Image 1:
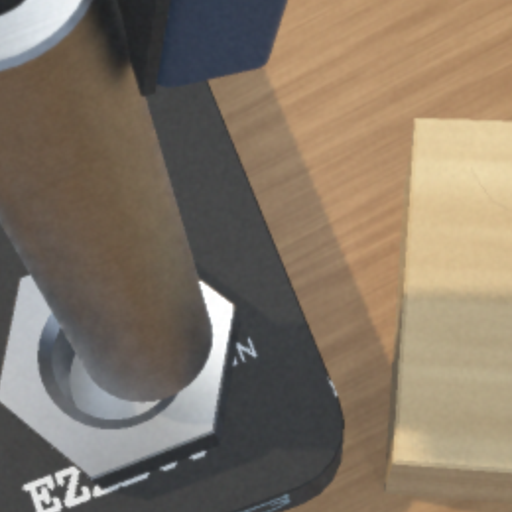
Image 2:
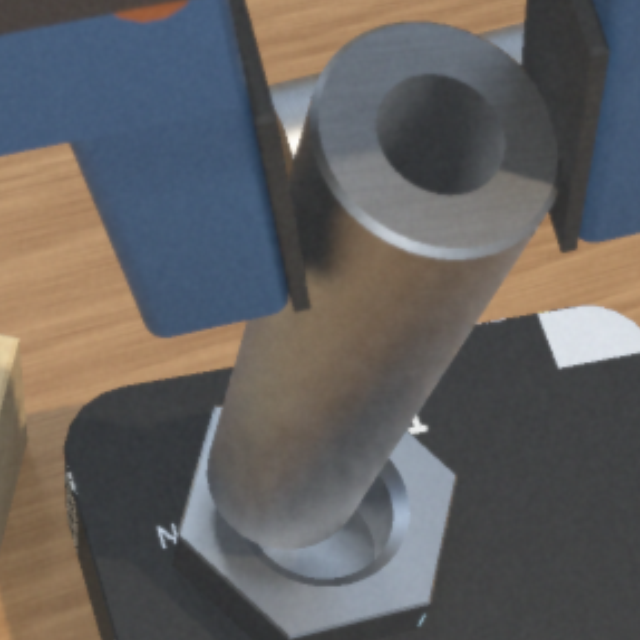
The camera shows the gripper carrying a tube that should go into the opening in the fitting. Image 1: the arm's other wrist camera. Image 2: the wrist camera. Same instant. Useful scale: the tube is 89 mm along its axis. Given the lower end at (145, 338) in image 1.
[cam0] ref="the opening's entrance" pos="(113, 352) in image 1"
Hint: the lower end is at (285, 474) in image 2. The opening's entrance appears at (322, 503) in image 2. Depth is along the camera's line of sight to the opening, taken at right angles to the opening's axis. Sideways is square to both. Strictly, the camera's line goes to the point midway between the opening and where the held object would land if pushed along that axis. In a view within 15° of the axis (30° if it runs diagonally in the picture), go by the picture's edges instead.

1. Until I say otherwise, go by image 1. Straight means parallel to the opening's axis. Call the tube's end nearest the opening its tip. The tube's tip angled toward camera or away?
toward

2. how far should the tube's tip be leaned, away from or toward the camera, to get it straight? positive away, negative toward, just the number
+7°
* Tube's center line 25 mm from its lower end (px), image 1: (116, 269)
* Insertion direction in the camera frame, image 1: [0.16, 0.21, 0.97]
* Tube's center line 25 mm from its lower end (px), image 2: (314, 411)
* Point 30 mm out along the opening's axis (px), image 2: (357, 404)
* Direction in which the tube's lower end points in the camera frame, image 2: [-0.30, 0.22, 0.93]
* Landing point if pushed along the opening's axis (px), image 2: (278, 499)
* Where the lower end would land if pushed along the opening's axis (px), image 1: (152, 351)

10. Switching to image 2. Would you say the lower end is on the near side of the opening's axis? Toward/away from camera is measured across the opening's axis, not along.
Yes
